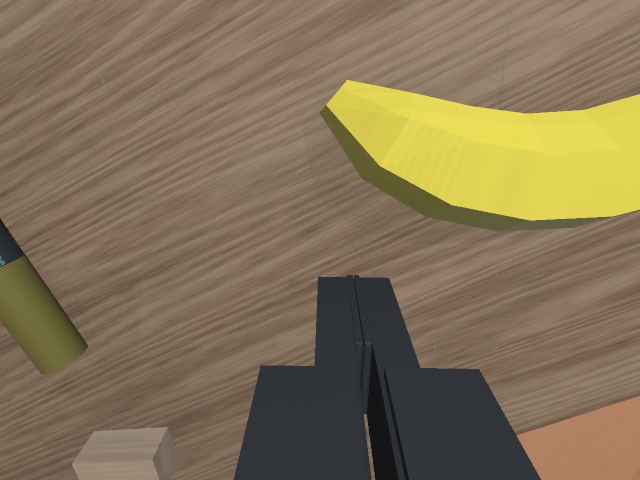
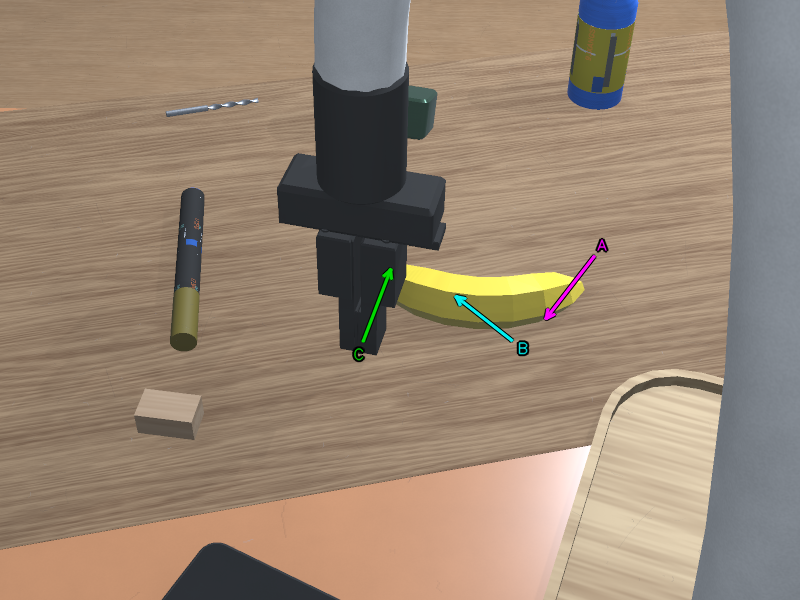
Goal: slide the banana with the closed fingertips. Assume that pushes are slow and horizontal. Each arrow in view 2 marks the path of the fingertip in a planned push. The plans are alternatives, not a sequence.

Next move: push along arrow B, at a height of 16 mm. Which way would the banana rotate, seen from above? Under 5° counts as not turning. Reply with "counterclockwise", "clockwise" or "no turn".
clockwise

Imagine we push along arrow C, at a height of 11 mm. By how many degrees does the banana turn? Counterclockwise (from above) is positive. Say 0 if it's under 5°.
-28

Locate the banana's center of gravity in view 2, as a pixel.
[478, 296]
